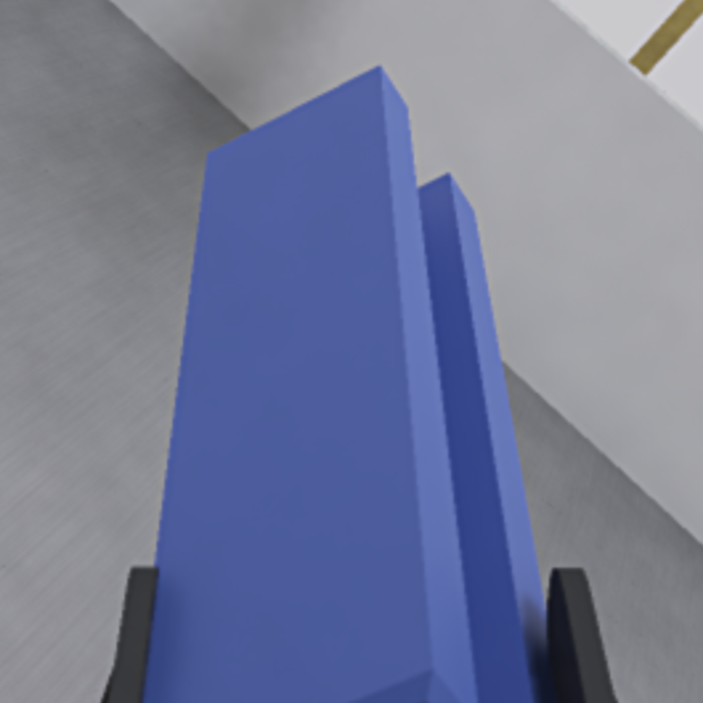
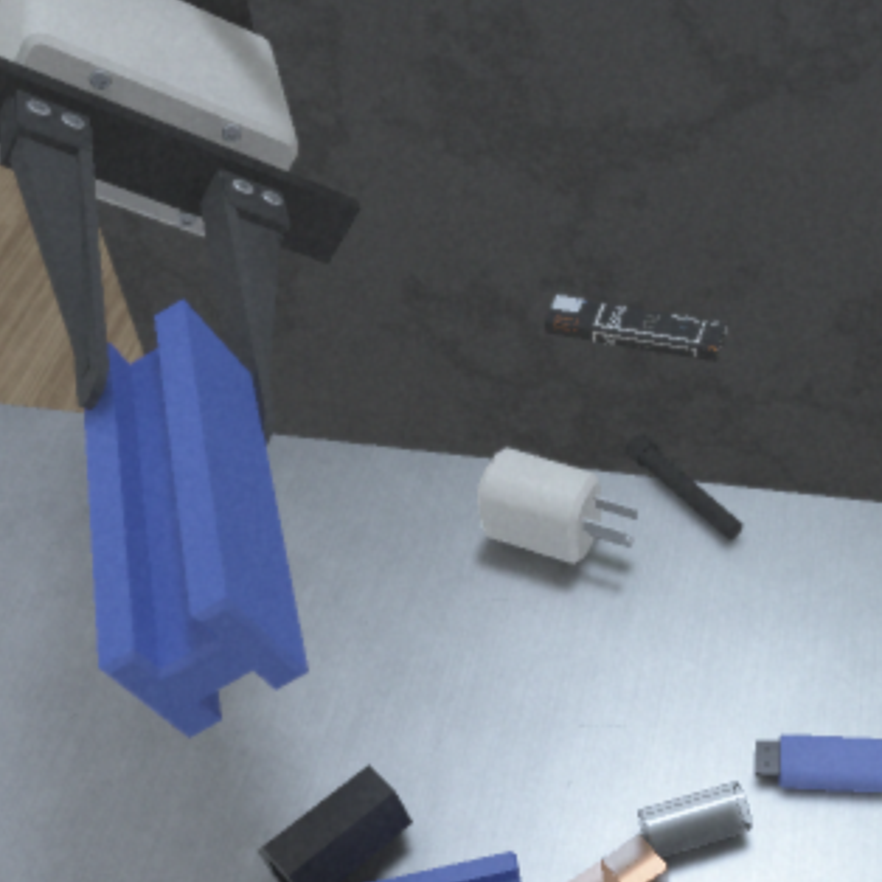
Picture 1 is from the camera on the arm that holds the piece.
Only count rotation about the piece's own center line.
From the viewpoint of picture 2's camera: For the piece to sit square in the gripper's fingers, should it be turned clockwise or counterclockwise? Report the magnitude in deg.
31° counterclockwise

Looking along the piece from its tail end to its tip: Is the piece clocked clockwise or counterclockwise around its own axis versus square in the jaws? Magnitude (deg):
31° counterclockwise

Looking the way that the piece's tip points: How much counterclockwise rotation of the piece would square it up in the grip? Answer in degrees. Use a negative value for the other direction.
-31
